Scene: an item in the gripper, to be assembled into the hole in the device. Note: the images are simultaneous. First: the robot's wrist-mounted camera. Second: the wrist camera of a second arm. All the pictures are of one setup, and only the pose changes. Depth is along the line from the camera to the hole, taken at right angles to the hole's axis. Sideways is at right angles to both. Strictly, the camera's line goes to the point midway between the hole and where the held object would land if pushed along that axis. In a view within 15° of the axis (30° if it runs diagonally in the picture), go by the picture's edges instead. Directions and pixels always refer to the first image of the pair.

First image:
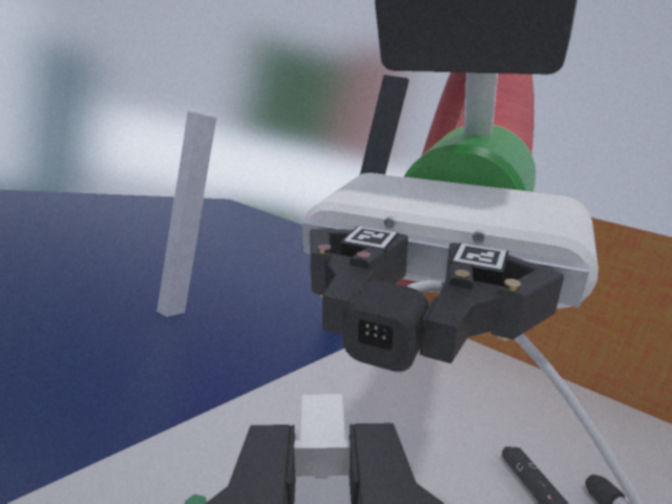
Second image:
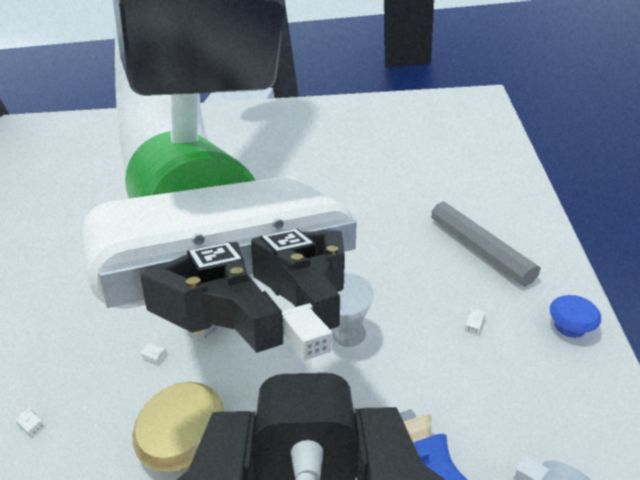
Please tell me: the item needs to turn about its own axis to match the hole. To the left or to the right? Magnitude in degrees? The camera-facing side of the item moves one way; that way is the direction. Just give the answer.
0.0°

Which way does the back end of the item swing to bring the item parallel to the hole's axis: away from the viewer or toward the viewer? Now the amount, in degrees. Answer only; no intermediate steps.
away, 13.0°

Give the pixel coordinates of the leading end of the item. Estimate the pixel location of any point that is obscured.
[321, 406]

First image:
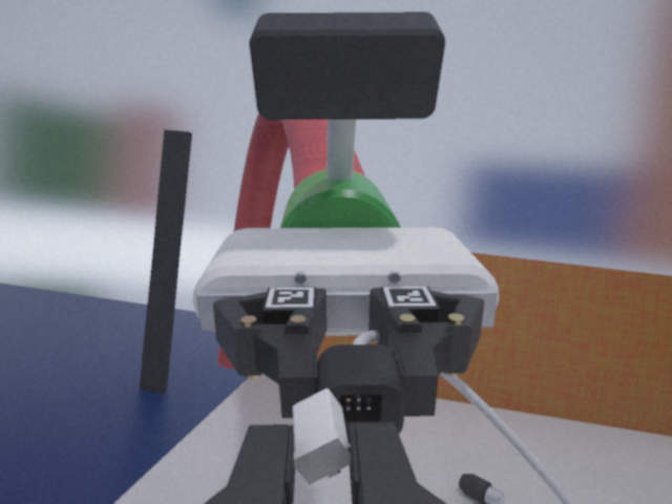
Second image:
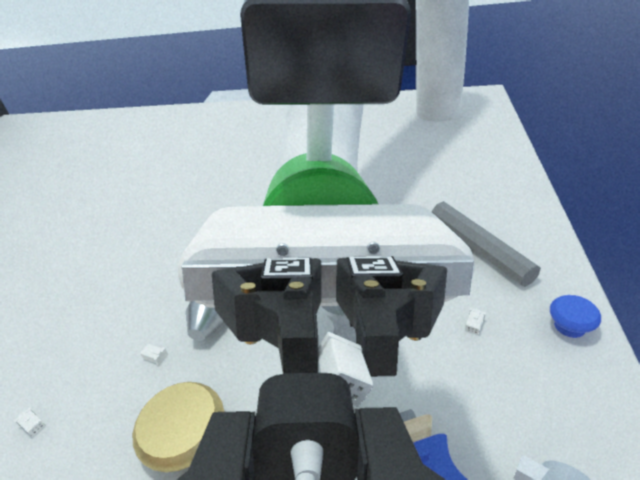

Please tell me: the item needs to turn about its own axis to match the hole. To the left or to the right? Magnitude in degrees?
right, 29.3°

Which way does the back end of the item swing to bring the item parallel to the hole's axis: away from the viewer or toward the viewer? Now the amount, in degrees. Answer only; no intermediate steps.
toward, 3.6°

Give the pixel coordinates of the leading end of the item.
[317, 407]

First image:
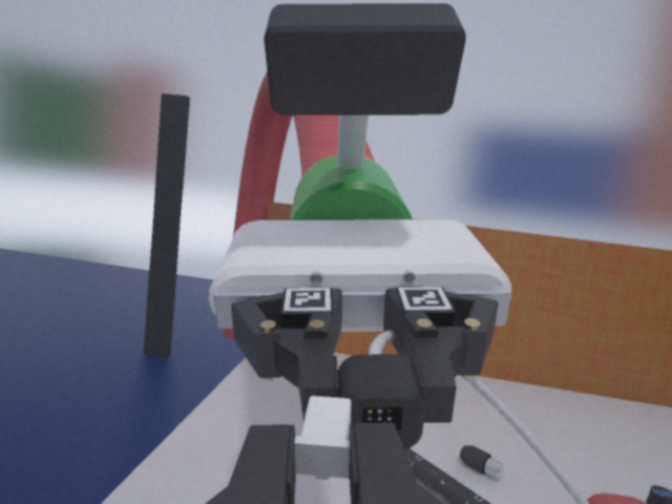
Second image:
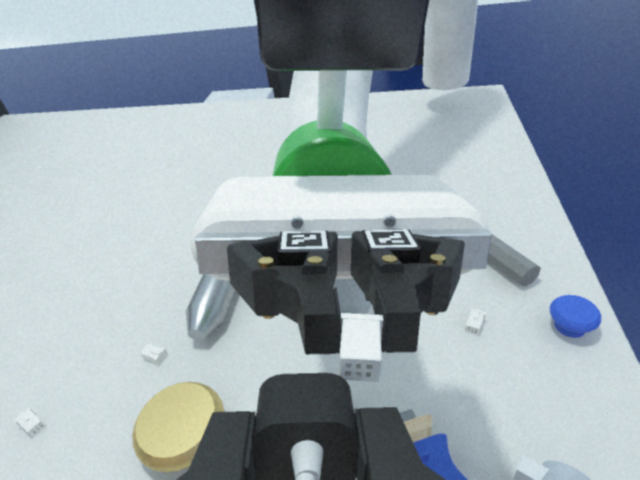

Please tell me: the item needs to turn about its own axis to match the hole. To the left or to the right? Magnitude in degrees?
0.0°

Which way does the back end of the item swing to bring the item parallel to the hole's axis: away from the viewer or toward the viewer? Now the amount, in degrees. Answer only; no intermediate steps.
away, 5.8°

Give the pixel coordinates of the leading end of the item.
[330, 410]

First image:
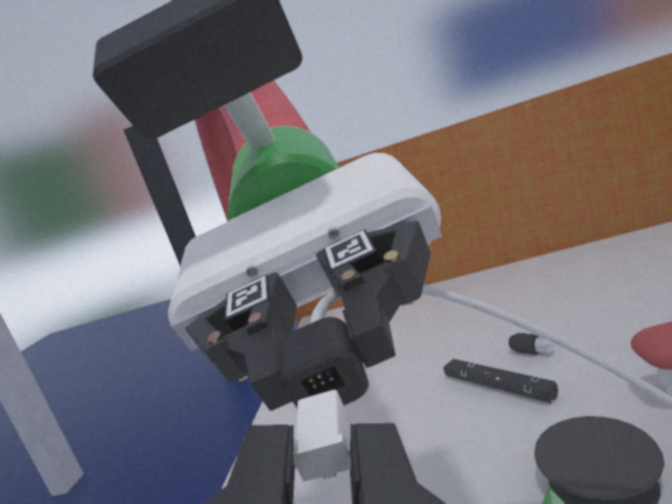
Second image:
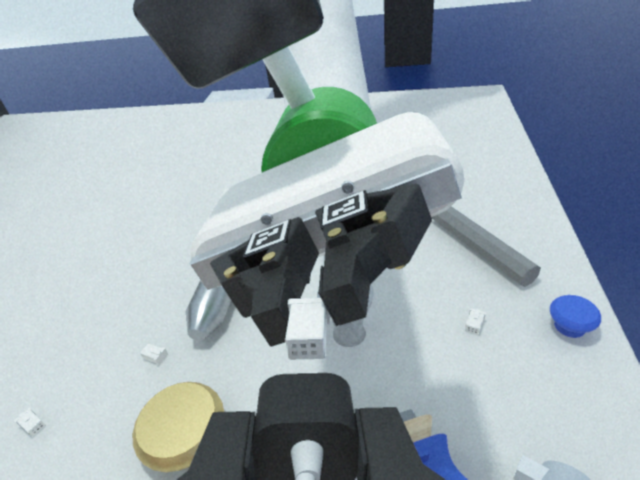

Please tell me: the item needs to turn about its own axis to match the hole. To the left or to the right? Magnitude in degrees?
left, 4.8°

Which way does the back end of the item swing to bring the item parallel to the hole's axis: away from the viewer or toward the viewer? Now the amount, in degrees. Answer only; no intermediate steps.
away, 4.6°

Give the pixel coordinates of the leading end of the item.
[321, 406]
